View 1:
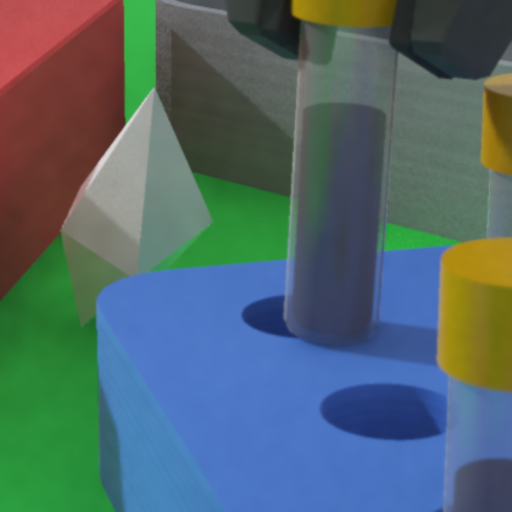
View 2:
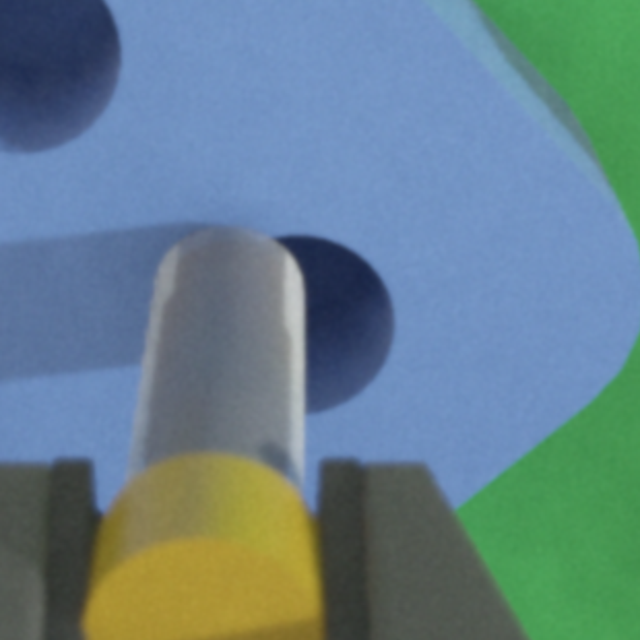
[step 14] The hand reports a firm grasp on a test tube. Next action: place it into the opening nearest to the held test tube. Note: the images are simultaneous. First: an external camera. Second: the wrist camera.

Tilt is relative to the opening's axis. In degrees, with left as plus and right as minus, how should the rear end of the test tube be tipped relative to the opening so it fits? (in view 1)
+2°

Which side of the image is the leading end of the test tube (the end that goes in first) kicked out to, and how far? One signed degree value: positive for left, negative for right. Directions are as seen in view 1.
2°

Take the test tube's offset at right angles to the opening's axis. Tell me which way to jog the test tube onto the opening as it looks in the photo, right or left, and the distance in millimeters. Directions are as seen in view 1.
Left, 3 millimeters

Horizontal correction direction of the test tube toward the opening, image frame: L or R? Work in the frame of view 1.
L

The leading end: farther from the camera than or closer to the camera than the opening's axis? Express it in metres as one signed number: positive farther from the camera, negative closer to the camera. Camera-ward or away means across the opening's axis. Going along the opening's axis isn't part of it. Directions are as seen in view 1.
-0.005

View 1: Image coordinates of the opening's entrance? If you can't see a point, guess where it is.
(303, 315)

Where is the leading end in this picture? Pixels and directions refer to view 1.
(330, 329)

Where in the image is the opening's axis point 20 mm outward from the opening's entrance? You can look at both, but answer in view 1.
(306, 137)

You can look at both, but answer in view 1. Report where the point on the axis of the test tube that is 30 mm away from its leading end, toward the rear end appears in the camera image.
(348, 51)

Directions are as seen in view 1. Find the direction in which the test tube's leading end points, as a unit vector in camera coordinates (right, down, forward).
[-0.02, 0.96, 0.28]

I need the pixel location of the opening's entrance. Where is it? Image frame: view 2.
(296, 327)

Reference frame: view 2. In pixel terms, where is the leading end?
(228, 288)

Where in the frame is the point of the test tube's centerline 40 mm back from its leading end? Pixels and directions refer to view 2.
(205, 615)

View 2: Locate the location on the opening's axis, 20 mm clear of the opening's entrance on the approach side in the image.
(307, 465)

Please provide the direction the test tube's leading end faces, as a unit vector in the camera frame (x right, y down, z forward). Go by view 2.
[0.04, -0.49, 0.87]

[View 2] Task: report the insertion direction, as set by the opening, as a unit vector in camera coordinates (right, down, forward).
[0.00, -0.47, 0.88]

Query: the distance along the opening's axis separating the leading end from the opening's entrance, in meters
0.000 m

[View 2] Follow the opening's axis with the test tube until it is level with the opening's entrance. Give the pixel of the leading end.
(228, 286)

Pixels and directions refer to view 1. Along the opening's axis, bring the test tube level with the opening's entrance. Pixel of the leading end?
(330, 332)
